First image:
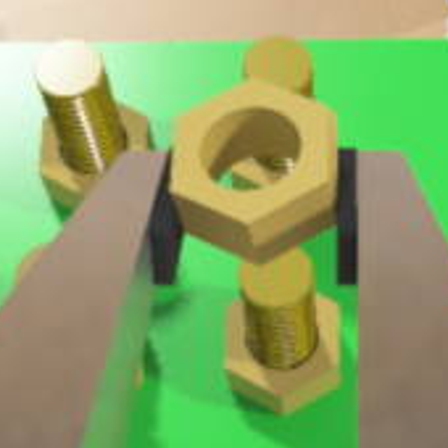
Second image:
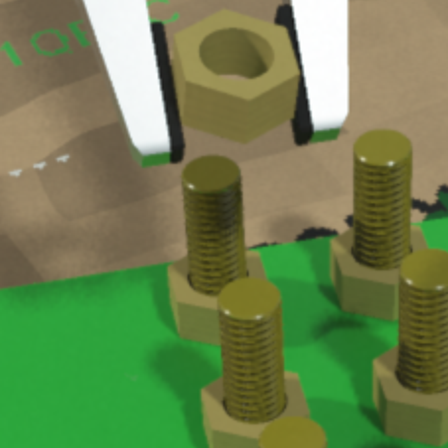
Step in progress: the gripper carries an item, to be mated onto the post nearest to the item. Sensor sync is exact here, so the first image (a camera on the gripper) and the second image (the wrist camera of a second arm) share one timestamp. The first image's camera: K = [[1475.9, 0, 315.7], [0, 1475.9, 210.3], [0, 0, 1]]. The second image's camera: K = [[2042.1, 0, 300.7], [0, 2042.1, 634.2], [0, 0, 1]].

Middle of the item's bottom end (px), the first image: (262, 194)
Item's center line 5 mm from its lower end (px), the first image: (253, 160)
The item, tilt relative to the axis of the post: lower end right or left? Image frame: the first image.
Right
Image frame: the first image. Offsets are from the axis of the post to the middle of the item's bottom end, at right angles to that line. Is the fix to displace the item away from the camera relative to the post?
Yes
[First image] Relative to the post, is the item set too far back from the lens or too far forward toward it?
Too far forward toward the lens, 4.1 mm.
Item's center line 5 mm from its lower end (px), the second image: (235, 66)
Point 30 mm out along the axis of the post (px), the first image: (259, 129)
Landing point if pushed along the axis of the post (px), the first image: (276, 309)
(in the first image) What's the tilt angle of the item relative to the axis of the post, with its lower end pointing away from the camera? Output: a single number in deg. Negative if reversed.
-8
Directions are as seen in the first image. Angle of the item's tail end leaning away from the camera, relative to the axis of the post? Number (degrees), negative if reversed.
8
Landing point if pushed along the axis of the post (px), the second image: (241, 275)
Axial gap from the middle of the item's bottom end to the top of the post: 0.0260 m
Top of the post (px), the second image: (249, 297)
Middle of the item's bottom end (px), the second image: (231, 100)
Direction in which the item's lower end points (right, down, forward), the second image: [-0.11, 0.54, 0.83]
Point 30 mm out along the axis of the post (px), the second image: (238, 91)
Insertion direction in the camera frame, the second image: [0.02, 0.63, 0.77]
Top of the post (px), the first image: (275, 272)
